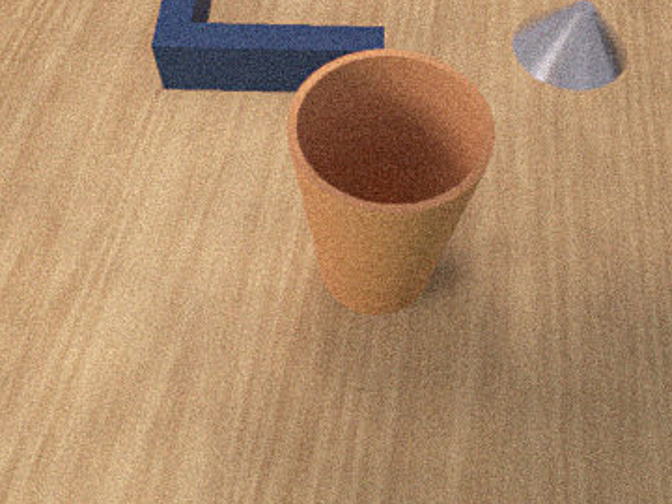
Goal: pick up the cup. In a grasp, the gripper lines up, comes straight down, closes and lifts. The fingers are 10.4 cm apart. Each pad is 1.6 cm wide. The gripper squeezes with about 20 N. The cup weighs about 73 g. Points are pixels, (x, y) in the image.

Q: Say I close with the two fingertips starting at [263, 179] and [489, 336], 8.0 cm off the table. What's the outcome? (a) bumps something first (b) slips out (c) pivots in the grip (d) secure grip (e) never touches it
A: b
